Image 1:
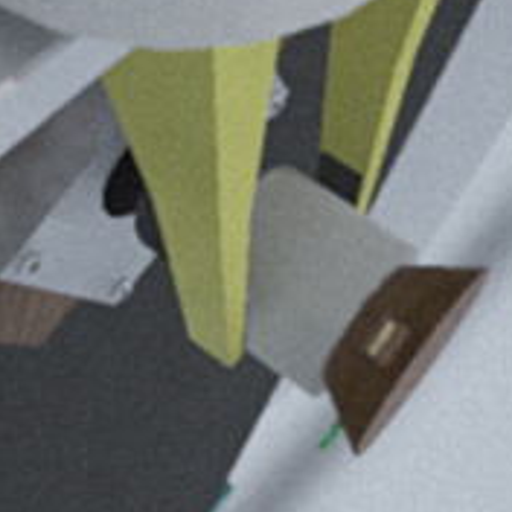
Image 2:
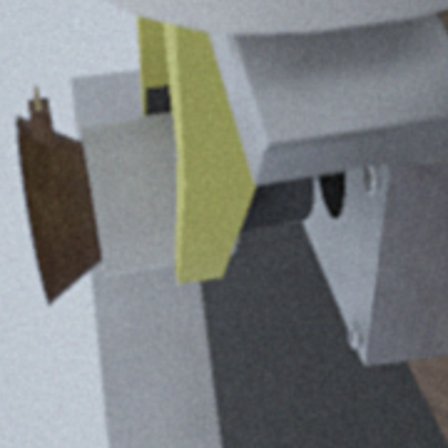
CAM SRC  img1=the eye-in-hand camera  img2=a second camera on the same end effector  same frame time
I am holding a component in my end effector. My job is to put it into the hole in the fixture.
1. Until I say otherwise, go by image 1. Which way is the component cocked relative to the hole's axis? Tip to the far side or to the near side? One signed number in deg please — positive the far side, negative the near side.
1
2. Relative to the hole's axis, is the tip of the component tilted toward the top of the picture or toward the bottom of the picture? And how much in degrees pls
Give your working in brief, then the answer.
Tip at [174, 191]
50 mm back along its center line: [351, 314]
If it were straight, that would be at [337, 333]
The difference has a component of 23.2 px toward the top of the picture
At about 4.68 px/mm, that's 23.2 / 4.68 = 5.0 mm
Its back end leans asin(5.0 / 50) = 6° that way, so its tip points toward the bottom of the picture
Answer: 6 degrees down
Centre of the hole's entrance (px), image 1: [148, 169]
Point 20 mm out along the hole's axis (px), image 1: [209, 222]
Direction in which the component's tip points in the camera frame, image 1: [-0.78, -0.56, 0.26]
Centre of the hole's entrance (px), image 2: [329, 164]
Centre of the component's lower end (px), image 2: [296, 168]
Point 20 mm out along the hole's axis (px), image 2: [253, 173]
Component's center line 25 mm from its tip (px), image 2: [203, 183]
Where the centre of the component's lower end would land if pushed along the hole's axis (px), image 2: [329, 165]
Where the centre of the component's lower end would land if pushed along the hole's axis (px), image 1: [148, 169]
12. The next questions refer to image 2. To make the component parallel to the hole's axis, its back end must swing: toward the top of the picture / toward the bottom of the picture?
Up
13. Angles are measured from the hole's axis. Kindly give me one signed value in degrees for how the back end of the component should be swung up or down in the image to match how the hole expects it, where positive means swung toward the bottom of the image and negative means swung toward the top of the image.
-2°
